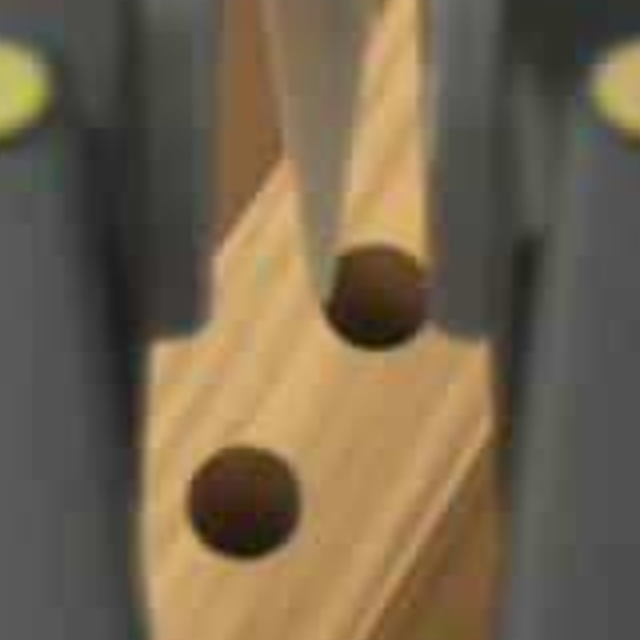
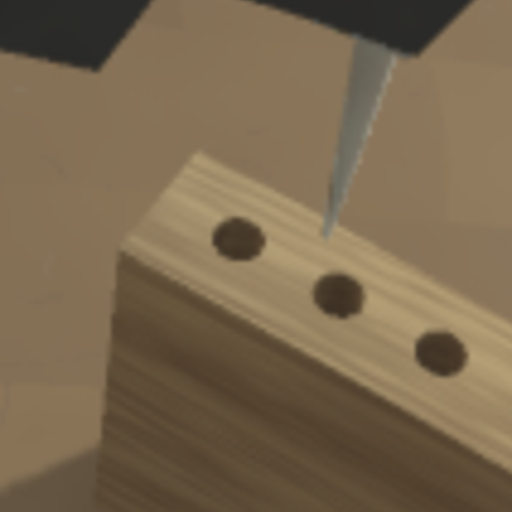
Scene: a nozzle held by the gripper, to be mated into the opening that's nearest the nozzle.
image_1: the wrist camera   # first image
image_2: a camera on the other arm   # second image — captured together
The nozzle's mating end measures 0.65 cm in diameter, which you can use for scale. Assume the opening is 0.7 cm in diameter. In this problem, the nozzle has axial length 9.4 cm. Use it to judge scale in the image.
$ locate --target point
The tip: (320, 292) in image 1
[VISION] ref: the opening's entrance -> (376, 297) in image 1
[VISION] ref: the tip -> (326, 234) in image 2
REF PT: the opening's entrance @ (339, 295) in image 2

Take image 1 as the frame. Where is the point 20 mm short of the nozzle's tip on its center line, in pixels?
(320, 157)

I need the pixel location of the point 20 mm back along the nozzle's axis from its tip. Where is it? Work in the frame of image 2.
(353, 131)

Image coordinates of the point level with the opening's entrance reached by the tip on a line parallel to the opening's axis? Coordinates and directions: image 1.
(318, 340)

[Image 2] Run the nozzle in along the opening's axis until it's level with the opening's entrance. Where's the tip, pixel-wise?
(316, 271)

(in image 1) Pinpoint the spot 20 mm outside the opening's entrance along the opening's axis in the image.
(386, 169)

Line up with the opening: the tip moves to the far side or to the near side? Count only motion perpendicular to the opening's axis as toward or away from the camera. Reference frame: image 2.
near side

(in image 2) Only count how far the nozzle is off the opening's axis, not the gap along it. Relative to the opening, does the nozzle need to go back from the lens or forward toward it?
Forward toward the lens, 2.6 mm.

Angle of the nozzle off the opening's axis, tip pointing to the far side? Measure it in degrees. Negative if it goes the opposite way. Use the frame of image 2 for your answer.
-0.8

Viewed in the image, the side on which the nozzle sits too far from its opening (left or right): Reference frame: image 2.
Left

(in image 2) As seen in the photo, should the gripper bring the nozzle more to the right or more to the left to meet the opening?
It should bring it more to the right.

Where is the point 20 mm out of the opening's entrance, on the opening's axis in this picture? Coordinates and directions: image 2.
(366, 201)
